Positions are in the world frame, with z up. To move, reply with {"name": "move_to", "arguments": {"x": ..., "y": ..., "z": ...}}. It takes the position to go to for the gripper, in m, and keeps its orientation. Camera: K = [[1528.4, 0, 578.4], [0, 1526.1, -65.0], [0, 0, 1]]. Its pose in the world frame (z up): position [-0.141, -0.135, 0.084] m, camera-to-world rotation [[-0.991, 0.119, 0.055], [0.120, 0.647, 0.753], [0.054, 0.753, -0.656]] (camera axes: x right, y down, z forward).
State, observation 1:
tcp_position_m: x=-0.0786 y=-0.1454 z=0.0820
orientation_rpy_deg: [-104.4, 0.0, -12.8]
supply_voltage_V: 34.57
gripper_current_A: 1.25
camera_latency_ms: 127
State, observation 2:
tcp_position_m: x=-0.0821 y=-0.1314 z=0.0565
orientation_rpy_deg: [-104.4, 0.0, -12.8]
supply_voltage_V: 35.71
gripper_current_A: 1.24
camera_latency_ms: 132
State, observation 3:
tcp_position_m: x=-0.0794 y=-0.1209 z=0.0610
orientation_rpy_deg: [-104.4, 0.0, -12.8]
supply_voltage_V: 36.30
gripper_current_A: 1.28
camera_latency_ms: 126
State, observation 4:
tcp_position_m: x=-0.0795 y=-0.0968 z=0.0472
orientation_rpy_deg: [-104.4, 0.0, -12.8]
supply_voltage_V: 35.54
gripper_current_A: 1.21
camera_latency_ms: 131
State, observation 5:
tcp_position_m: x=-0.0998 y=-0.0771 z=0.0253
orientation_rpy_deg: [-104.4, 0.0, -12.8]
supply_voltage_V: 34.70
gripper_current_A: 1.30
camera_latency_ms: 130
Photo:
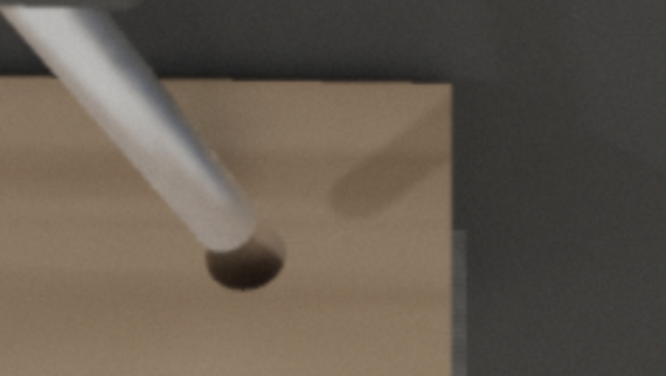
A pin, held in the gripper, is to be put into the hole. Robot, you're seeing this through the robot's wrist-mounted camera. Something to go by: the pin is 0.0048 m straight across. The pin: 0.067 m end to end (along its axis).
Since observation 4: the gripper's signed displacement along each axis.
x=-0.0203 y=0.0197 z=-0.0219
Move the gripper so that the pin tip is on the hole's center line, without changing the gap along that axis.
{"name": "move_to", "arguments": {"x": -0.1004, "y": -0.0770, "z": 0.0234}}
